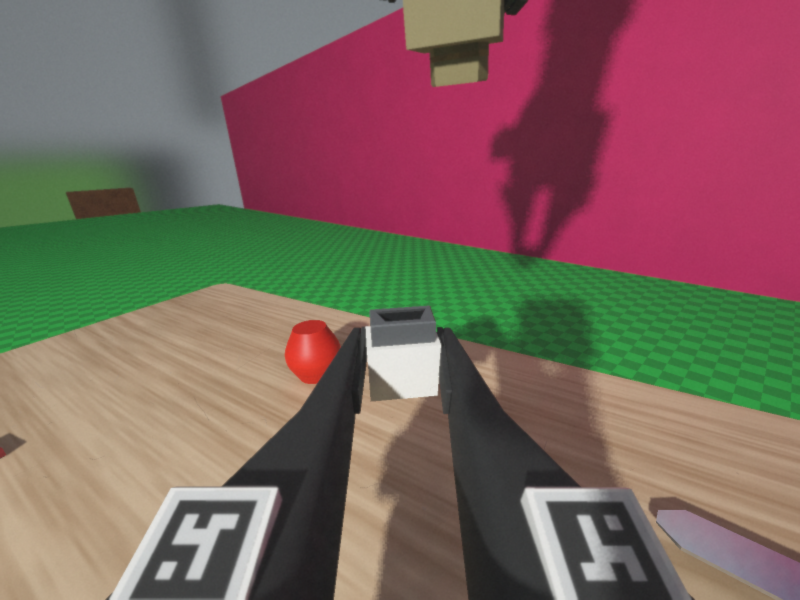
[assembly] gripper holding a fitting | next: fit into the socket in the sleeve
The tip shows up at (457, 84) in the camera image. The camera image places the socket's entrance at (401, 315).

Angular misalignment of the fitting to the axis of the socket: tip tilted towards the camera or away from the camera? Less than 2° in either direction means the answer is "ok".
ok
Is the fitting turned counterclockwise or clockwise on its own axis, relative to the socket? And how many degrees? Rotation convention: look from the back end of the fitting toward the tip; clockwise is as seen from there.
24° clockwise
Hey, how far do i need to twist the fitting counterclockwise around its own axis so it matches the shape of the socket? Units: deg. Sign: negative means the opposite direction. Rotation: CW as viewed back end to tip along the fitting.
24
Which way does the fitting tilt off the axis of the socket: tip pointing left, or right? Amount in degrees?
6° right
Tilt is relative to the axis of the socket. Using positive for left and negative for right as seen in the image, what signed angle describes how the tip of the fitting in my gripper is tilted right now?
-6°
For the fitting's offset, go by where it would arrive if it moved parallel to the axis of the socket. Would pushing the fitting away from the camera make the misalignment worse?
Yes
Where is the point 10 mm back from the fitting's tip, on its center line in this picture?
(456, 25)
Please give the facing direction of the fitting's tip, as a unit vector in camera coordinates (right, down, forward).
[0.10, 0.85, 0.52]
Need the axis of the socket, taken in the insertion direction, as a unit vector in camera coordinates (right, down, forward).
[0.00, 0.86, 0.52]
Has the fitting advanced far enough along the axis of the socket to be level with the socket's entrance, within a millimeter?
No
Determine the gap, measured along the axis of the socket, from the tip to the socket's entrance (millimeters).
59.3
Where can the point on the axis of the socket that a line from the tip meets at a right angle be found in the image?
(400, 84)
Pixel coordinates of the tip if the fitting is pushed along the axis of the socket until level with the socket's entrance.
(442, 314)
